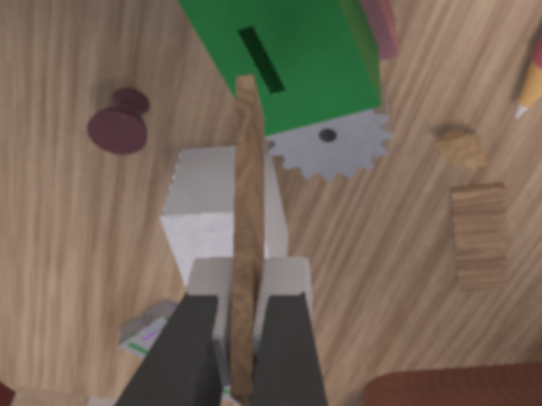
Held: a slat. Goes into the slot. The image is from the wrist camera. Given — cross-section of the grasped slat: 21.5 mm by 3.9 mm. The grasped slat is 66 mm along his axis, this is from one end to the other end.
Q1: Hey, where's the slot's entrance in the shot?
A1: [261, 62]

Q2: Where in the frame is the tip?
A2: [251, 98]

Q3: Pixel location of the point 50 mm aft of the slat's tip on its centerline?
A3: [249, 313]

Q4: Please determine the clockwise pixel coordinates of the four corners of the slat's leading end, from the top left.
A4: [236, 75], [253, 74], [264, 118], [248, 119]

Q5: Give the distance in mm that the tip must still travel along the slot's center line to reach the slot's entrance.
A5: 14.2 mm

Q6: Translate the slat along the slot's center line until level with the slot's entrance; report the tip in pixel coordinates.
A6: [257, 63]

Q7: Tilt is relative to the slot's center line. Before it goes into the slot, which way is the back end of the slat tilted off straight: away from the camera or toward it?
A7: The back end is tilted 19° away from the camera.

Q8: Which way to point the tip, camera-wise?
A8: Away from the camera.

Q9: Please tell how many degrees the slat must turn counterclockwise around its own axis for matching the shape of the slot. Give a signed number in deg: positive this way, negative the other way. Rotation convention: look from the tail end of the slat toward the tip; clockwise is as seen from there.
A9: 18

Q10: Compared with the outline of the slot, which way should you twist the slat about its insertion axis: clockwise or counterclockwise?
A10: Twist it counterclockwise.

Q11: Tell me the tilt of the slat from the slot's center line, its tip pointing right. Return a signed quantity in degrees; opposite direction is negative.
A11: -9

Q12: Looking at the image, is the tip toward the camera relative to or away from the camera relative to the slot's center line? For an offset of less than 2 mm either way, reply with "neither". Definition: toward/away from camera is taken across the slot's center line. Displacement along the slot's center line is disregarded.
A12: neither
